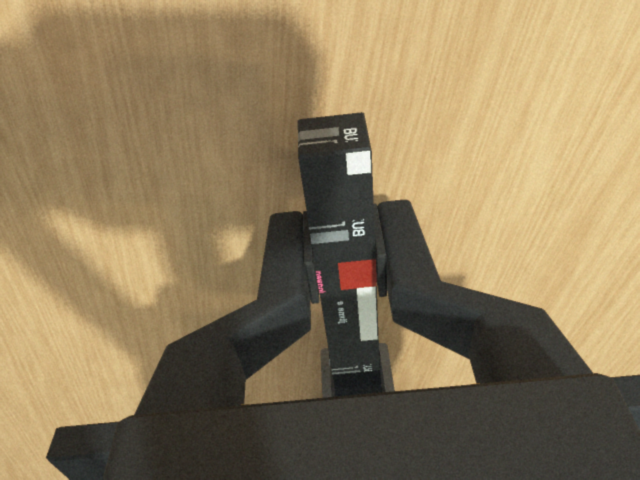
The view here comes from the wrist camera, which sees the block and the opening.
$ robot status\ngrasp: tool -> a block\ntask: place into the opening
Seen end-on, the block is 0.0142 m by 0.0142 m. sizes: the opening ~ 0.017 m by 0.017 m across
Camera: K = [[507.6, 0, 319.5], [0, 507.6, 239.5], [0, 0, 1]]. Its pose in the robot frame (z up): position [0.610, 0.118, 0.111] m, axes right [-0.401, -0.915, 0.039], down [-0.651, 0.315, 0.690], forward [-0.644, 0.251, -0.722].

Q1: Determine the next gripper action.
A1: It's lined up and straight, so guide it straight in.

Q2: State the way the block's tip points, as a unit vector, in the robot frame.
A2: [-0.95, 0.31, 0.00]

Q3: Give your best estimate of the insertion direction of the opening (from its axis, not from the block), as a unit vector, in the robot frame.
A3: [-0.95, 0.30, 0.00]

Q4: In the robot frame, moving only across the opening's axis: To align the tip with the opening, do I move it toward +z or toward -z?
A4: +z
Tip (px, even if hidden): (354, 352)
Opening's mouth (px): (356, 375)
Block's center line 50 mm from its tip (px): (342, 236)
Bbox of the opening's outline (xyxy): [329, 350, 386, 401]
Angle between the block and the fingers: 90 degrees
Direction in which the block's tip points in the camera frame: [0.10, 0.72, 0.69]

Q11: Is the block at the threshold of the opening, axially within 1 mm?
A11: No
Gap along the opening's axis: 11.5 mm
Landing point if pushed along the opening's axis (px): (356, 372)
